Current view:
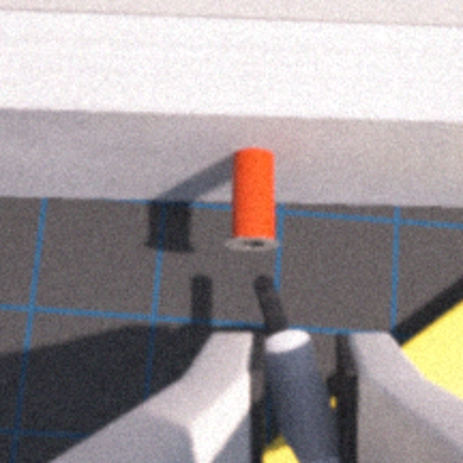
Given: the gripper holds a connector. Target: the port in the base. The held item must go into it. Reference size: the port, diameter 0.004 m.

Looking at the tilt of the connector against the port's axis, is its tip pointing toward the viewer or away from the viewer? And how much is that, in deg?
24 deg away

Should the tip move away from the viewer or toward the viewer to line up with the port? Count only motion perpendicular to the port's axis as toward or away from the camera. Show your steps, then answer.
Tip at (262, 279), port at (252, 243)
Gap along the axis ≈ 4.2 mm
Pushed straight in, it lands at (262, 255)
Its miss has a component of 11.2 px away from the viewer
Scale that way ≈ 1.56 px/mm
Offset = 11.2 / 1.56 = 7.2 mm
Answer: Toward

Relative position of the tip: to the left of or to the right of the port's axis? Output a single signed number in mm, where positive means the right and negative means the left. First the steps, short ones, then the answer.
Tip at (262, 279), port at (252, 243)
Gap along the axis ≈ 4.2 mm
Pushed straight in, it lands at (262, 255)
Its miss has a component of 9.9 px to the right
Scale that way ≈ 6.06 px/mm
Offset = 9.9 / 6.06 = 1.6 mm
Answer: 1.6

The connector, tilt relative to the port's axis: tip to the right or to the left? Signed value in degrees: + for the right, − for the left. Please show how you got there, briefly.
Tip at (262, 279)
30 mm back along its center line: (312, 435)
If it were straight, that would be at (261, 460)
The difference has a component of 48.1 px to the right
At about 6.44 px/mm, that's 48.1 / 6.44 = 7.5 mm
Its rear end leans asin(7.5 / 30) = 14° that way, so its tip points to the left
Answer: -14
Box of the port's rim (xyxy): [240, 240, 264, 247]
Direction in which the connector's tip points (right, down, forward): [-0.26, -0.79, 0.56]
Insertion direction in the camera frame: [0.00, -0.98, 0.20]
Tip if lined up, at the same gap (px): (252, 269)
